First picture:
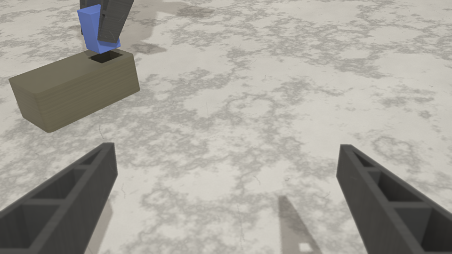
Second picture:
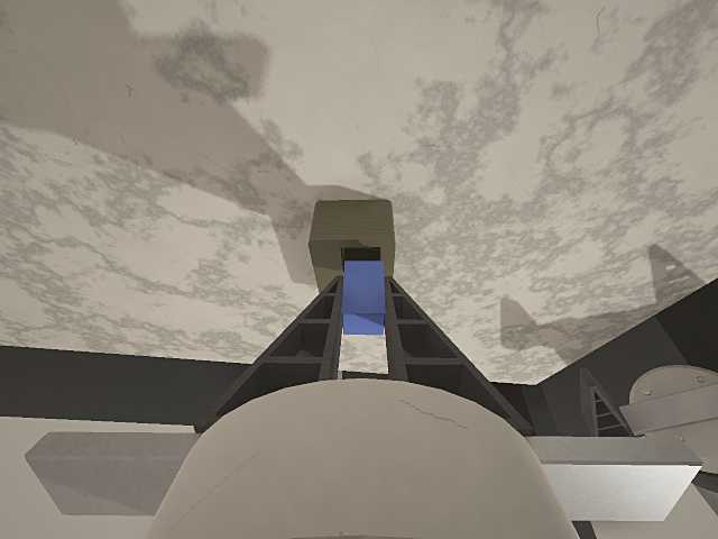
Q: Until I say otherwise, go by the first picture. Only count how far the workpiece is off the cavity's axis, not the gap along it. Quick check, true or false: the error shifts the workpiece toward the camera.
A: True
